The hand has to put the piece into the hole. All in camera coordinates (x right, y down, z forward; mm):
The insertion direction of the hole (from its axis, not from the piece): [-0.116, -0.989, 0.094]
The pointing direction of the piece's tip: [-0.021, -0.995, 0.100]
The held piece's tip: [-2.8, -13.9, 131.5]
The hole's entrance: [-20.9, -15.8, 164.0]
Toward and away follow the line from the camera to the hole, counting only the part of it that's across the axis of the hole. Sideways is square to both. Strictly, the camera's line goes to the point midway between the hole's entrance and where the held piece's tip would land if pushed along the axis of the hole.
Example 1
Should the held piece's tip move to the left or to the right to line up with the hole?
left
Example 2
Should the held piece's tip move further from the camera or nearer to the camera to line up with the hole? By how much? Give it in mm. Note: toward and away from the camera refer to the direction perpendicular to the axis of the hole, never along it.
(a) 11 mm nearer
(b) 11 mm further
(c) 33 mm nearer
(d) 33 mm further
d
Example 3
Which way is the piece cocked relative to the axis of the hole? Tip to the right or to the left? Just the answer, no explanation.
right
